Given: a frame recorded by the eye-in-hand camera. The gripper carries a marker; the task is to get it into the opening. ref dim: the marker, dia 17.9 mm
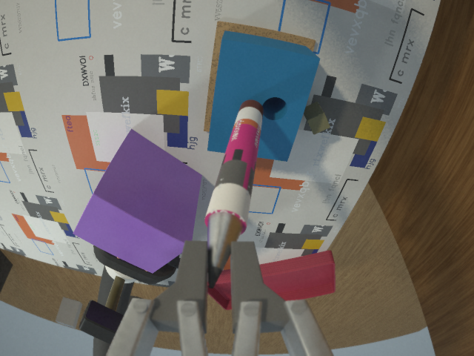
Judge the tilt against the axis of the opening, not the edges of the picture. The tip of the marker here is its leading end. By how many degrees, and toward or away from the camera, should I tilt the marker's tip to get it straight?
2 degrees, toward the camera.
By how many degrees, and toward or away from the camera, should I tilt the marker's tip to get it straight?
2 degrees, toward the camera.
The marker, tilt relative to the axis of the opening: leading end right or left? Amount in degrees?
Right, 8°
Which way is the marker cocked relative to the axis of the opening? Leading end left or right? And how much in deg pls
Right, 8°
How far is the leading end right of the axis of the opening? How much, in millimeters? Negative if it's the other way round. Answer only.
-17.3
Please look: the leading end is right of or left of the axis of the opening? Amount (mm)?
Left, 17.3 mm
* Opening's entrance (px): (274,108)
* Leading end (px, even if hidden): (251,110)
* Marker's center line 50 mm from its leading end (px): (243,146)
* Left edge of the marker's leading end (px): (241,111)
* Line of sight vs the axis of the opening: 26°
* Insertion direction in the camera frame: [0.00, -0.65, 0.76]
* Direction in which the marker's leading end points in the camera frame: [0.15, -0.64, 0.75]
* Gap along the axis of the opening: 1.3 mm
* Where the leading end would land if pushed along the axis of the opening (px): (251,109)
